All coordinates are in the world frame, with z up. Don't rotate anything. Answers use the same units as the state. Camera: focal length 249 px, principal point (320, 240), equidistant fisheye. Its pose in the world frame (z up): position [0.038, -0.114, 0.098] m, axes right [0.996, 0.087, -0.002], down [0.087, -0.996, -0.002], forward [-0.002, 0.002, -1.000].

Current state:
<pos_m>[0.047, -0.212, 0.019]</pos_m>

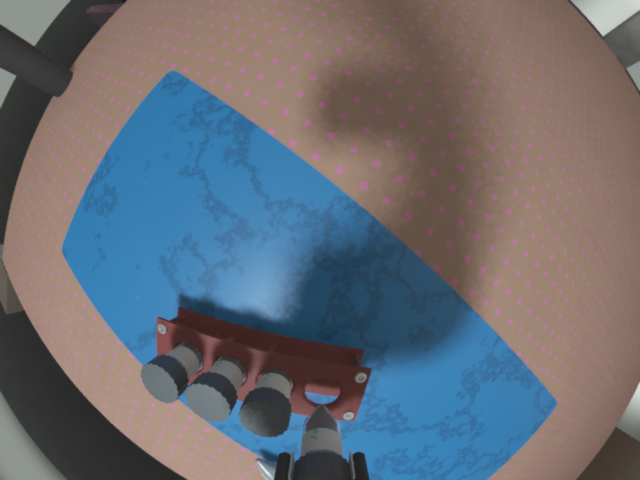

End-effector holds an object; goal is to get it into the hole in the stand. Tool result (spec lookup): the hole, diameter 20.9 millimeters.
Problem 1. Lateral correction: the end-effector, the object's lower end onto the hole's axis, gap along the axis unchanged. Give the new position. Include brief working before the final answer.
Now at [0.047, -0.212, 0.019]
Move by [0.000, 0.010, 0.000]
x: 0.047 + 0.000 = 0.047
y: -0.212 + 0.010 = -0.202
z: 0.019 + 0.000 = 0.019
Answer: [0.047, -0.202, 0.019]
